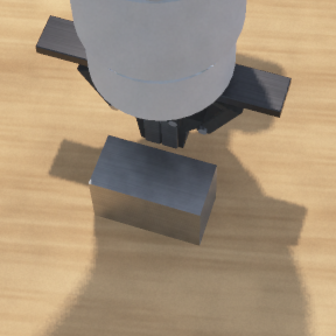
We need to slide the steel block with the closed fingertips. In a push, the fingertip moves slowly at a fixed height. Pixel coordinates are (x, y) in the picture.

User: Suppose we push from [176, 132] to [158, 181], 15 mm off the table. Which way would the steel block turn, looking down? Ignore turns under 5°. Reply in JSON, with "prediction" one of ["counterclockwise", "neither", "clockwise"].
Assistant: {"prediction": "neither"}
